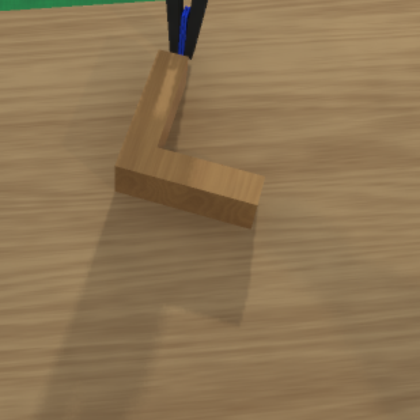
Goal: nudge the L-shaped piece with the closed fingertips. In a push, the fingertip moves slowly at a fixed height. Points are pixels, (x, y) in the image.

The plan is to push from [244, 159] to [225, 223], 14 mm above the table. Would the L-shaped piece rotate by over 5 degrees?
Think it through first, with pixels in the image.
In the image, it goes mostly down.
The center of mass is at [173, 149].
The push's line passes right of the center of mass.
Pushing down, right of the center of mass, turns it clockwise.
Answer: Yes
